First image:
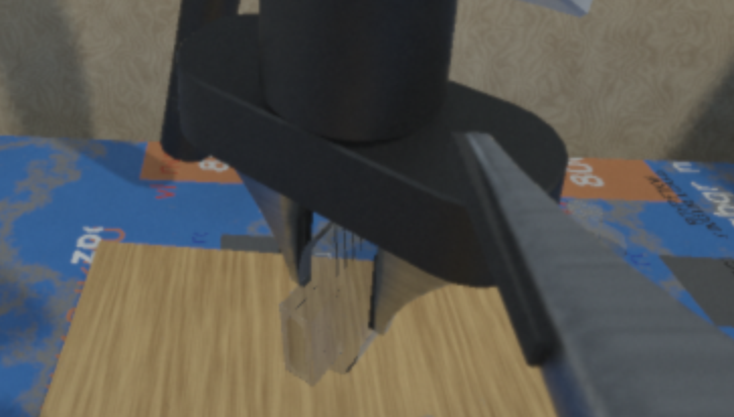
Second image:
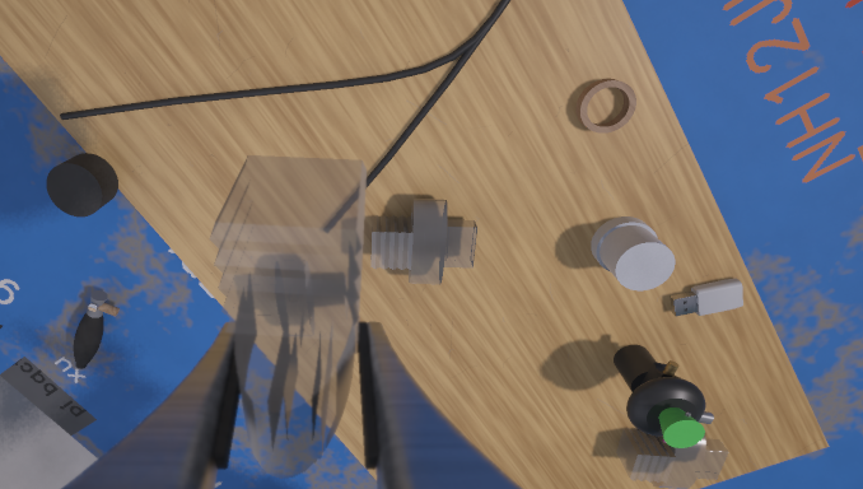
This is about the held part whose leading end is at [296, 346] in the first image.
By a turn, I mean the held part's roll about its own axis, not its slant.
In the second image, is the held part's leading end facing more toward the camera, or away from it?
away

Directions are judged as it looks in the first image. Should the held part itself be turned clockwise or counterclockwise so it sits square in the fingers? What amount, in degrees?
clockwise, 5.4°

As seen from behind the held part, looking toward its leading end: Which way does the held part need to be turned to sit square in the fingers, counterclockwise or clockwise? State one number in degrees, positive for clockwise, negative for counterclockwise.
-5.4
